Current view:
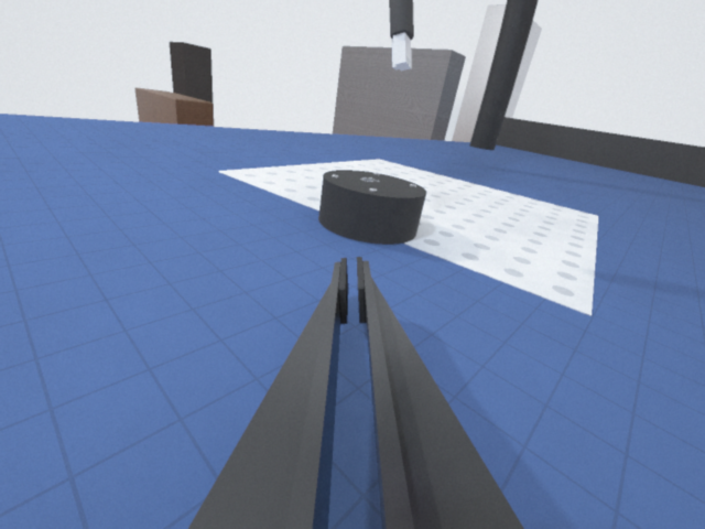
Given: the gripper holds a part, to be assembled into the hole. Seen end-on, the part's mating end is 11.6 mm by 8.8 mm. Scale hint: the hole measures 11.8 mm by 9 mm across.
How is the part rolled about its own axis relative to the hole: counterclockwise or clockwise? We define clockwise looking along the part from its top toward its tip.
counterclockwise
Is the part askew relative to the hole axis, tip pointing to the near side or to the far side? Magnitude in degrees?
near side, 14 deg
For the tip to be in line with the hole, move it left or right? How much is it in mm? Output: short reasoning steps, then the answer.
Tip at [403, 66], hole at [369, 180]
Gap along the axis ≈ 66.8 mm
Pushed straight in, it lands at [381, 182]
Its miss has a component of 11.8 px right
Scale that way ≈ 1.5 px/mm
Offset = 11.8 / 1.5 = 7.9 mm
=> left, 7.9 mm
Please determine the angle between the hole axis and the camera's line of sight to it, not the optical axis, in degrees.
79 deg
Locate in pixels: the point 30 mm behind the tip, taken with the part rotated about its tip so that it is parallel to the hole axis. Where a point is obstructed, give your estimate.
[415, 2]
